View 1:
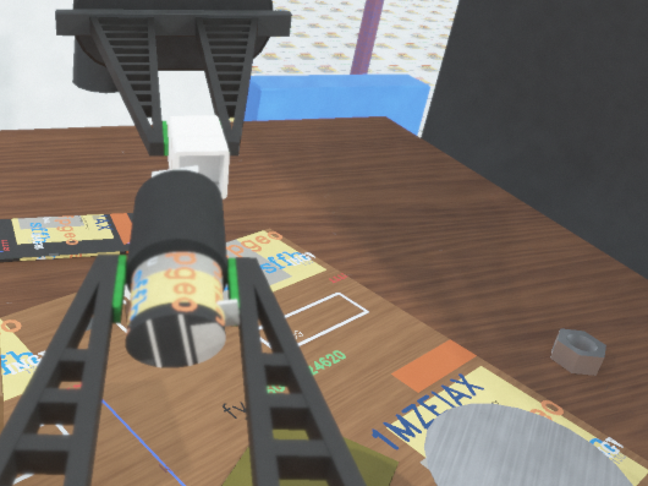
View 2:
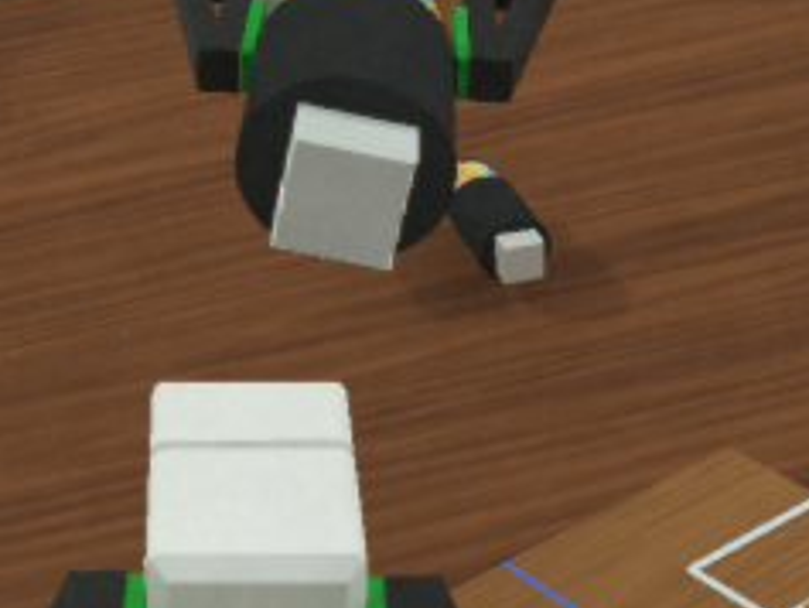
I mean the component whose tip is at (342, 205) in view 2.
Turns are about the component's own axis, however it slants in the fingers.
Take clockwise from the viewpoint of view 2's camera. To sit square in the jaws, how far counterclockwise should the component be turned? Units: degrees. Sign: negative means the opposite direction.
10
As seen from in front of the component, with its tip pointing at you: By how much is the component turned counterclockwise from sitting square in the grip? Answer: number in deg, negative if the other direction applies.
-10
